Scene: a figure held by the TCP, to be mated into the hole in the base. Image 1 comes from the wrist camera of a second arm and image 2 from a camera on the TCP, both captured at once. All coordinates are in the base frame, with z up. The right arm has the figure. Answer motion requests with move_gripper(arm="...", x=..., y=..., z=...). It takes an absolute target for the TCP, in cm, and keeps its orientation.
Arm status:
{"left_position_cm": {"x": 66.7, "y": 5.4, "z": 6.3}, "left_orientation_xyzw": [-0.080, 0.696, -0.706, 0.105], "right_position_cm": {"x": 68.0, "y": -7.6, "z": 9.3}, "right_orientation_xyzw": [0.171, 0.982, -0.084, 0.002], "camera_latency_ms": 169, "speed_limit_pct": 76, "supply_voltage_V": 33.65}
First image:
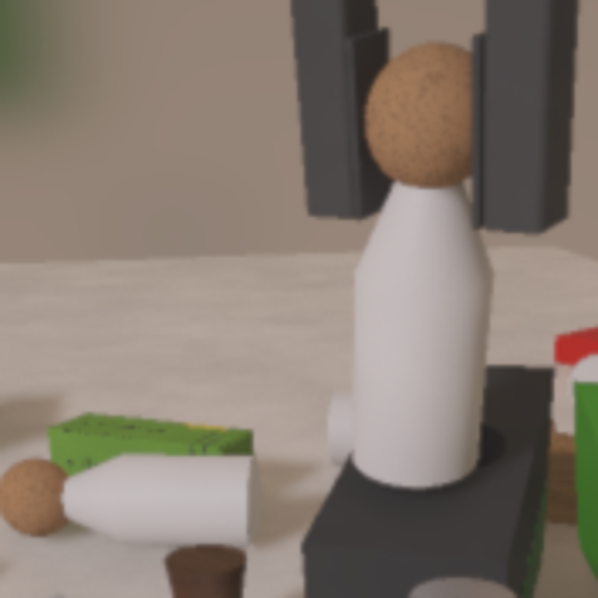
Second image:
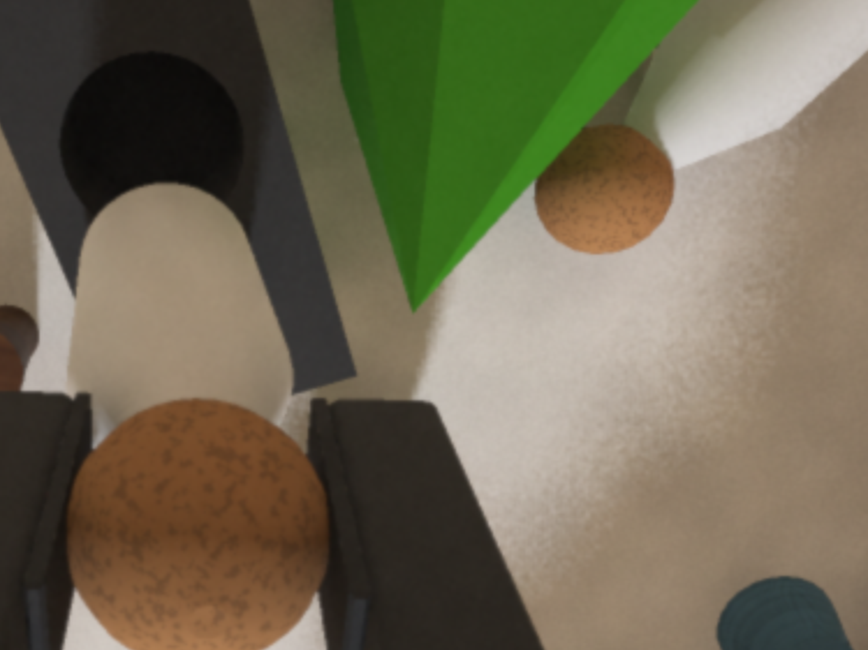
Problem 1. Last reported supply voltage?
33.65 V
